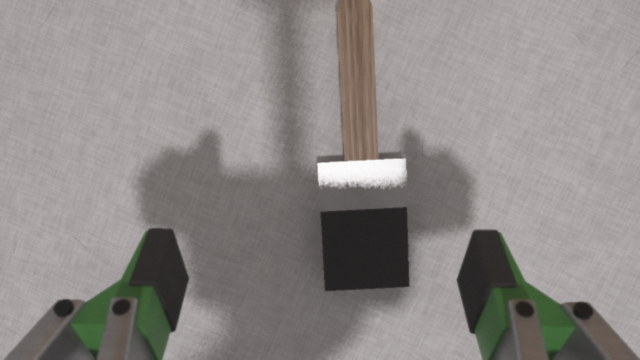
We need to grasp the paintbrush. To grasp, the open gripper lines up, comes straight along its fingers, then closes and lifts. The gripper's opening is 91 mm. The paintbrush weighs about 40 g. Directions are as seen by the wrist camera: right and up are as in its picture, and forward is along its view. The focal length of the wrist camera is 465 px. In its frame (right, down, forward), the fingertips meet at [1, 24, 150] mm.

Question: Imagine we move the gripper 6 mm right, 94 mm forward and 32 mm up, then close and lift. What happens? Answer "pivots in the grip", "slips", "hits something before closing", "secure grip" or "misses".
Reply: secure grip

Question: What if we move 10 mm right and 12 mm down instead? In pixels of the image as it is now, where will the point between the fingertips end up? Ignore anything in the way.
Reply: [353, 293]

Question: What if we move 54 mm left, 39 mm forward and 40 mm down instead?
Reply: [190, 338]

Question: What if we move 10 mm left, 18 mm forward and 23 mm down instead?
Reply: [296, 309]

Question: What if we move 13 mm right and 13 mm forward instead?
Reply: [358, 249]
